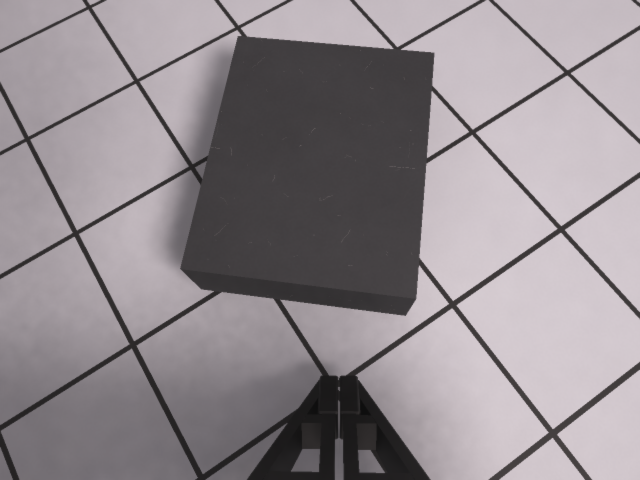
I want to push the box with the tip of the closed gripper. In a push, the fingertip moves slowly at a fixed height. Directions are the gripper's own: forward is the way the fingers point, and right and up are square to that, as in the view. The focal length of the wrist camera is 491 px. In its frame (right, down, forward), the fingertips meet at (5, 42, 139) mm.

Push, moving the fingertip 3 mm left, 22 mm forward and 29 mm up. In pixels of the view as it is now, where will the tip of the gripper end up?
(329, 264)

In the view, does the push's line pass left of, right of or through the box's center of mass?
Through it

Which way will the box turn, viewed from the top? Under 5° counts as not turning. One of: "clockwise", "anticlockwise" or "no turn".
no turn
